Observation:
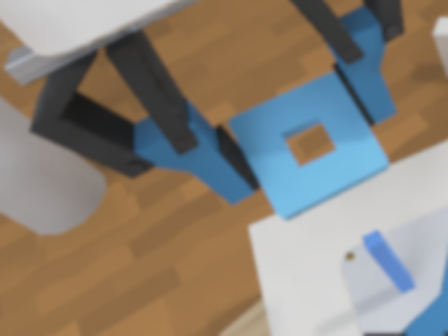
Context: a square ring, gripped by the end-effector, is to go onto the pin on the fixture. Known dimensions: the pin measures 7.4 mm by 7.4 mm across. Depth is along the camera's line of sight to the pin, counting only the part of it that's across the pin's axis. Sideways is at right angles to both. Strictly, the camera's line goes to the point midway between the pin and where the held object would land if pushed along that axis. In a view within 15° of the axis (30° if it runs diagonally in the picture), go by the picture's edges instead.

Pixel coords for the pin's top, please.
[371, 238]
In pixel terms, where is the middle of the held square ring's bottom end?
[312, 147]
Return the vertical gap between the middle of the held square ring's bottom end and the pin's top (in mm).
51.2
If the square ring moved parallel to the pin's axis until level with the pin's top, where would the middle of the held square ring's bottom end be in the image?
[364, 216]
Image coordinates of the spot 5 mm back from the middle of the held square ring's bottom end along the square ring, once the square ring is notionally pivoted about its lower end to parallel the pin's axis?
[306, 139]
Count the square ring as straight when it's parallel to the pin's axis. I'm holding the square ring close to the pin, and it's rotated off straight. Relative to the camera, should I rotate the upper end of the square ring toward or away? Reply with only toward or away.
away
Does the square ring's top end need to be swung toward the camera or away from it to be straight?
The top end needs to be swung away from the camera.
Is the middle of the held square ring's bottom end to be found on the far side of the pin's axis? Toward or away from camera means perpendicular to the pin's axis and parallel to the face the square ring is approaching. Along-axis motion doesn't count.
Yes
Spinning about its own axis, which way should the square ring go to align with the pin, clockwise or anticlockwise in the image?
It should go clockwise.
